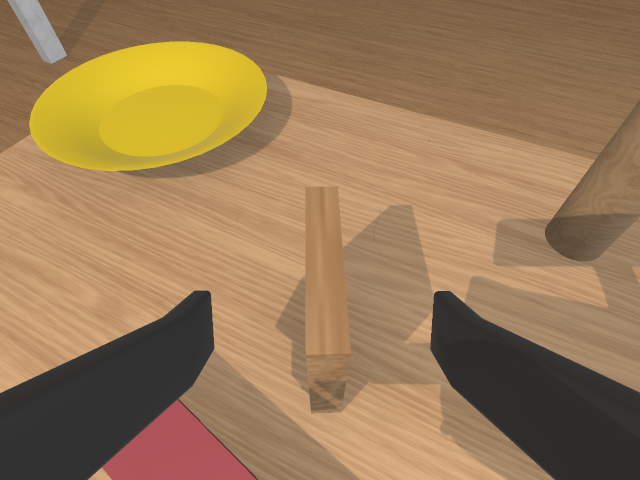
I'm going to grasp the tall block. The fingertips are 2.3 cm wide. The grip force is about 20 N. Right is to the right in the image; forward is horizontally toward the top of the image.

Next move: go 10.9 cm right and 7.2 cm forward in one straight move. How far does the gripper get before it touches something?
About 4.0 cm
